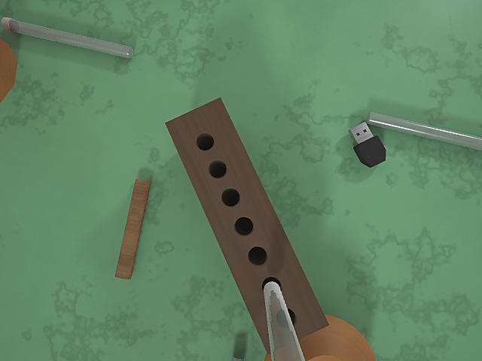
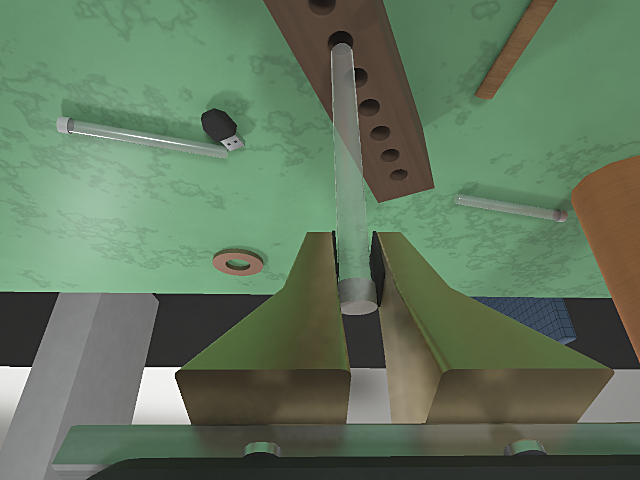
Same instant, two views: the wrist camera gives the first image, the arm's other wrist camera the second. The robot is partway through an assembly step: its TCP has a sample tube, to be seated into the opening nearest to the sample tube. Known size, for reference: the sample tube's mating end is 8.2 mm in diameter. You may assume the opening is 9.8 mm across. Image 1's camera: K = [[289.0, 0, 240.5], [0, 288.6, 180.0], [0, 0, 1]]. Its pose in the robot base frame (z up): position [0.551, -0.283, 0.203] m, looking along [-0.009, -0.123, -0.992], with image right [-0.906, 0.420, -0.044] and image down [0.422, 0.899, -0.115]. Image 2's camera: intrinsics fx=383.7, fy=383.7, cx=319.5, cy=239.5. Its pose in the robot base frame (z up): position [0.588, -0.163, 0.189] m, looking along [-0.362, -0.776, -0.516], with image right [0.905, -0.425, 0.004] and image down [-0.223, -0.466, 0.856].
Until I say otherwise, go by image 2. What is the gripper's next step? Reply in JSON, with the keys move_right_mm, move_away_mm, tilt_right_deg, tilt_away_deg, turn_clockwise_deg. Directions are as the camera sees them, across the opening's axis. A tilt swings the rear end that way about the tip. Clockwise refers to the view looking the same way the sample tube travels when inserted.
{"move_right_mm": -0.2, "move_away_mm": 0.1, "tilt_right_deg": 0, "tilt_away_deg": 0, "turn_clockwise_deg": 0}
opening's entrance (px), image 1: (271, 286)
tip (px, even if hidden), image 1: (271, 289)
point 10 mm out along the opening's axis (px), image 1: (272, 292)
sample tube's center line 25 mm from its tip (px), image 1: (275, 305)
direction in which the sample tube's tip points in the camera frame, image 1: [0.05, 0.12, 0.99]
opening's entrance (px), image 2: (340, 44)
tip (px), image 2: (341, 52)
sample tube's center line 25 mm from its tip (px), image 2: (344, 96)
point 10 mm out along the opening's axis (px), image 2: (341, 60)
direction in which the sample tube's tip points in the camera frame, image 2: [-0.01, -0.86, 0.52]
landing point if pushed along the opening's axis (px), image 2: (341, 44)
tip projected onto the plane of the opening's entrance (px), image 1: (271, 287)
